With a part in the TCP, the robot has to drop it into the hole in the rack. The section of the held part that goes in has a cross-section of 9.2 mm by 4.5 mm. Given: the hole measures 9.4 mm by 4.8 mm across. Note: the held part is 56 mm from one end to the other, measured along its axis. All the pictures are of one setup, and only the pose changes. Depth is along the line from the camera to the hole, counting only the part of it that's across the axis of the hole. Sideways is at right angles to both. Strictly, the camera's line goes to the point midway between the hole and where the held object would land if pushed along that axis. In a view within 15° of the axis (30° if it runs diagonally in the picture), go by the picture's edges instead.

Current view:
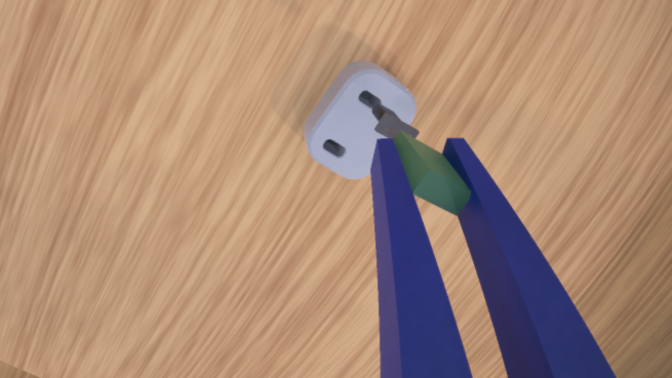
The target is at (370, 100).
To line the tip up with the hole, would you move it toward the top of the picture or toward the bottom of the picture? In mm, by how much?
1 mm down

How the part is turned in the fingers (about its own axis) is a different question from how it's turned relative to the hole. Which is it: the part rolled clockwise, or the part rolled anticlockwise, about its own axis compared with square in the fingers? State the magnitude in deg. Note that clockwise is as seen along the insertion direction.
29° clockwise

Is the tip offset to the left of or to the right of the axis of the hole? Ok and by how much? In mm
1 mm right

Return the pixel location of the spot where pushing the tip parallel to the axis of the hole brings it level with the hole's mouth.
(372, 97)

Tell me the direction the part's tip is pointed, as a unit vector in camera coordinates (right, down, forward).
[-0.05, -0.40, 0.92]

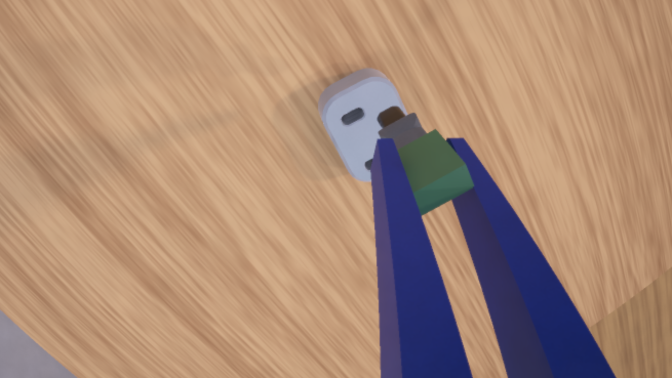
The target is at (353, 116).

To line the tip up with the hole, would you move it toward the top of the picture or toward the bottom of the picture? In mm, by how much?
10 mm down

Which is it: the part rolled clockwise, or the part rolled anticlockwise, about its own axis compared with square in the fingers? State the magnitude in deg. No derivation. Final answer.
31° anticlockwise

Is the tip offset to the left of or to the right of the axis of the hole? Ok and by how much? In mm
7 mm right

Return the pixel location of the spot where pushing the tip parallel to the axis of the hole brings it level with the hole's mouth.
(373, 93)

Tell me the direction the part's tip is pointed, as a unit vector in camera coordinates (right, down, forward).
[0.00, -0.37, 0.93]

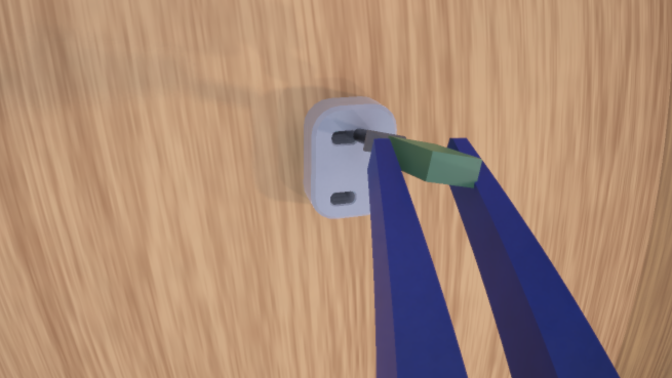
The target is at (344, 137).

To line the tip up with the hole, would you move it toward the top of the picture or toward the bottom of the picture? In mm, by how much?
1 mm down

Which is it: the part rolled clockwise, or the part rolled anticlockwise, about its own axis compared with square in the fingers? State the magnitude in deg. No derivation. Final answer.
11° clockwise

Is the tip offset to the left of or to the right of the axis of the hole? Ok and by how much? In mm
6 mm right

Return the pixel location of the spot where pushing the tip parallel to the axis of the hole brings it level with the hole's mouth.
(361, 134)

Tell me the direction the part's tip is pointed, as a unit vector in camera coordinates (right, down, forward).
[-0.21, -0.13, 0.97]

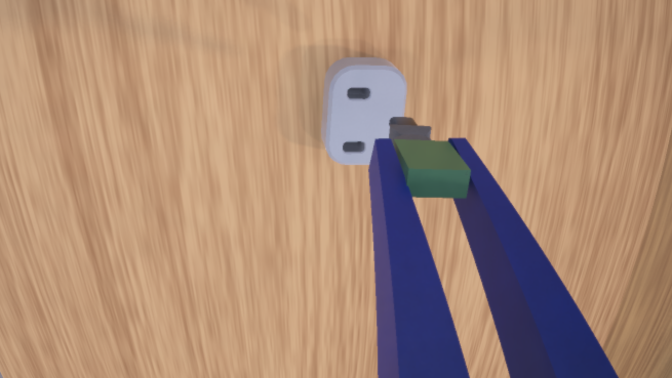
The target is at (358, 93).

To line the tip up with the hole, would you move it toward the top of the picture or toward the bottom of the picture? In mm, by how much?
2 mm up

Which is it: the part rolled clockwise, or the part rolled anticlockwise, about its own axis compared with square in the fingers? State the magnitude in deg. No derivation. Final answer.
0°

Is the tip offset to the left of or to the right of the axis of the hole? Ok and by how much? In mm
10 mm right

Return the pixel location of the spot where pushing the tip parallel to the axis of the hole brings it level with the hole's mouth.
(382, 97)

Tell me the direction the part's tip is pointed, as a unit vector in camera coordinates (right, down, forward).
[0.12, -0.28, 0.95]

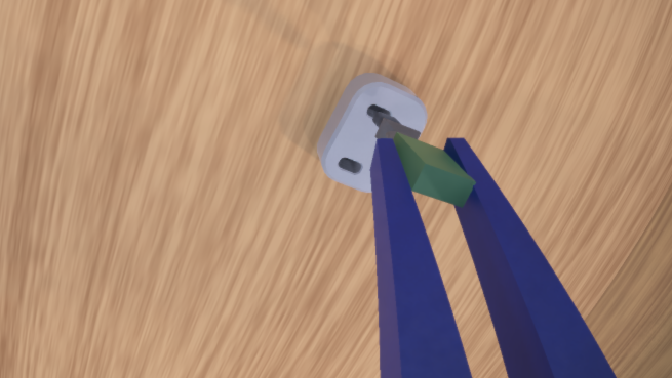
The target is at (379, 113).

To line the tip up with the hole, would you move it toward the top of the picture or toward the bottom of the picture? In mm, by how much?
1 mm down

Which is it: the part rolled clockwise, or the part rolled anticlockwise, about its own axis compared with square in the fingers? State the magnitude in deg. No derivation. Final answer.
21° clockwise

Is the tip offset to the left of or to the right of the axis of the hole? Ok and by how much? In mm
1 mm left

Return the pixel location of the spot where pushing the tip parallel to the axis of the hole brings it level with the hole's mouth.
(377, 110)

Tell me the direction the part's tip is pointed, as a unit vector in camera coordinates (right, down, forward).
[-0.04, -0.31, 0.95]

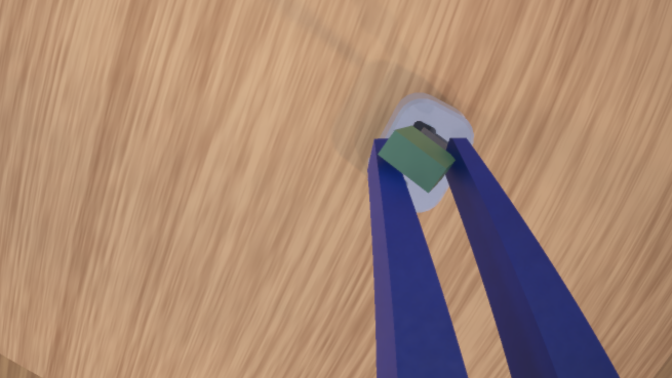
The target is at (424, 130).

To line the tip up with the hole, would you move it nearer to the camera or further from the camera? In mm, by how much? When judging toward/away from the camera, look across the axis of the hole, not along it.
4 mm nearer

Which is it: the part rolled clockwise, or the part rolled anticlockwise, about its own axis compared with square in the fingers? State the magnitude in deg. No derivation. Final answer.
34° clockwise

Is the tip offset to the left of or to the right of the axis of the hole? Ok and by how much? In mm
4 mm right

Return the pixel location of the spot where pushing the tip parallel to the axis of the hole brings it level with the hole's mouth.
(437, 135)

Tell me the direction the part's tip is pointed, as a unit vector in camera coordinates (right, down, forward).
[0.50, -0.04, 0.86]

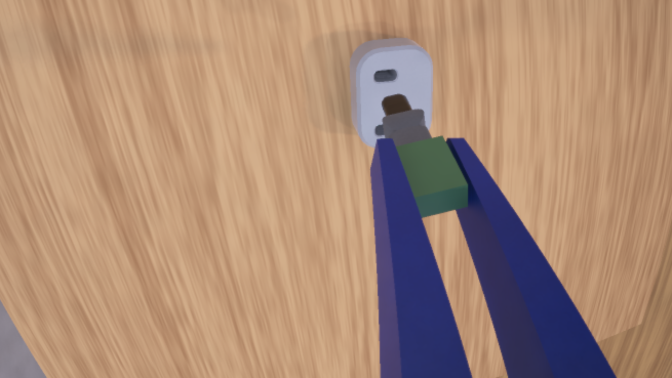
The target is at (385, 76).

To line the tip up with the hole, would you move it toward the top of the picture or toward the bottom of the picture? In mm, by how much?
1 mm up

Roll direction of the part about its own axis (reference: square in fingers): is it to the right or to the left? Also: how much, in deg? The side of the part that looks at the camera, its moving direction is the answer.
16° left

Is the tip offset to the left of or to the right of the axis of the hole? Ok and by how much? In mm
4 mm left

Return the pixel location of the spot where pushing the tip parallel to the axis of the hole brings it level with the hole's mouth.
(375, 77)

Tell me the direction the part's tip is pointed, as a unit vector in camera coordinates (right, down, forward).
[0.03, -0.52, 0.86]

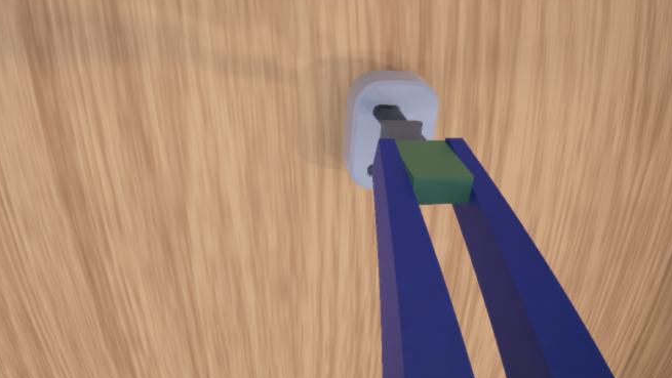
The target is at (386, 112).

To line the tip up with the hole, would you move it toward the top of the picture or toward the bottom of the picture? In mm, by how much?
0 mm

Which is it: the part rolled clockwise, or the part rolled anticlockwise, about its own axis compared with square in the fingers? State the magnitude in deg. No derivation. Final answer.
0°

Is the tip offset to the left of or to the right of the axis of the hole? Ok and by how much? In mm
0 mm

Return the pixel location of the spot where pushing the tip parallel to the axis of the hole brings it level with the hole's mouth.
(386, 112)

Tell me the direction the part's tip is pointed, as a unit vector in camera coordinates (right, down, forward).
[0.00, -0.37, 0.93]
